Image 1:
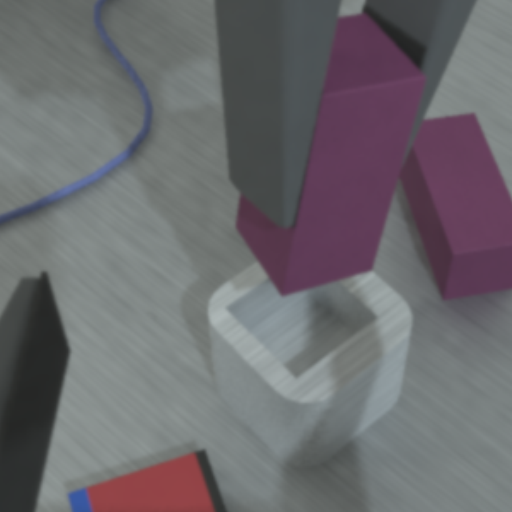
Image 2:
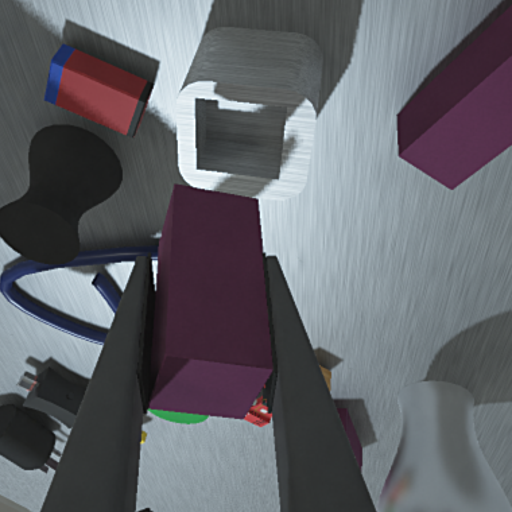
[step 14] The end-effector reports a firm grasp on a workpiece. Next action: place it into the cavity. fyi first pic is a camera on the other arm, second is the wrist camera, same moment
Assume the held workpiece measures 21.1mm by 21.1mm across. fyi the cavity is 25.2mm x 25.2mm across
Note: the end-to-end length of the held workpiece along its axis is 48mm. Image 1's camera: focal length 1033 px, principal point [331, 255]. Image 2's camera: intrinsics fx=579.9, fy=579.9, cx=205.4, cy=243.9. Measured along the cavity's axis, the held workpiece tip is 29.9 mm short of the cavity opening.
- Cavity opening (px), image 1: [301, 312]
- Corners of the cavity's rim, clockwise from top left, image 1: [224, 307], [306, 251], [378, 316], [296, 378]
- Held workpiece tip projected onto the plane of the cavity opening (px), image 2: [226, 149]

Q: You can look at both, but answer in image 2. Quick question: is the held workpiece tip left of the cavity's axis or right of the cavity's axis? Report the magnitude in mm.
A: 2.7 mm left

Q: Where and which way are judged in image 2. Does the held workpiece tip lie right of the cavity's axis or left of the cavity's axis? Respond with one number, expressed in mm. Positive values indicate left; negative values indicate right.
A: 2.7

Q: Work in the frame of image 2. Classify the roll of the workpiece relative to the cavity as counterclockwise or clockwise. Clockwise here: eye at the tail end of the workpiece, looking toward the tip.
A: Clockwise
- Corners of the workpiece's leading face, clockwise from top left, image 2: [174, 182], [258, 197], [235, 254], [159, 241]
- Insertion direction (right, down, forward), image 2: [0.19, -0.72, 0.67]
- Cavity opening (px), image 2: [238, 140]
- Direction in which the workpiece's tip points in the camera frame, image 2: [0.00, -0.72, 0.69]
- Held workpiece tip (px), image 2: [206, 220]

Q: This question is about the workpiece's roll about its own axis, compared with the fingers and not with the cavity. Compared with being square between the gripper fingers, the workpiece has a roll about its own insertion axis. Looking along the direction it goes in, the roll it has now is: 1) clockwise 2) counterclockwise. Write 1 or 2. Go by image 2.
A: 1

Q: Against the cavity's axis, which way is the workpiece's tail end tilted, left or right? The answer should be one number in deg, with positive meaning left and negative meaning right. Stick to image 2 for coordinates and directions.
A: -11

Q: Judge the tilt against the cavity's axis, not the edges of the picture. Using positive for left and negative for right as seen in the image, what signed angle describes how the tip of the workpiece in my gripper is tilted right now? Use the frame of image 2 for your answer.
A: 11°
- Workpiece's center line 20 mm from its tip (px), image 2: [207, 280]
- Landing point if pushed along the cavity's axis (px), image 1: [301, 330]
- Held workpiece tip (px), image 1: [302, 250]

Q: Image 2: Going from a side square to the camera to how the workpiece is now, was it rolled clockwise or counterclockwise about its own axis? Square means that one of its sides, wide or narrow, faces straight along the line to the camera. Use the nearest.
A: Clockwise
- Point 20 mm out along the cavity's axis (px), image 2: [226, 186]
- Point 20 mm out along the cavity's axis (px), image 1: [302, 259]
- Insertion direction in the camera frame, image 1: [-0.04, 0.61, 0.79]

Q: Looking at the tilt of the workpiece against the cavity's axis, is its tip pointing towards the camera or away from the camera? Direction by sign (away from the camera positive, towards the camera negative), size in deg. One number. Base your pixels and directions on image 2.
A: 3

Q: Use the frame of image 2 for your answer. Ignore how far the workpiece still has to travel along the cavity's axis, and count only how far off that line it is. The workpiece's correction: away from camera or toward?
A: Toward the camera.

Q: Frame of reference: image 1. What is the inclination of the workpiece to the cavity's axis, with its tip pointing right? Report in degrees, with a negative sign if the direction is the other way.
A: -8

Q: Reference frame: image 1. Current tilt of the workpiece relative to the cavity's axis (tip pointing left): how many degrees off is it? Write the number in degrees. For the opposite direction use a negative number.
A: 8
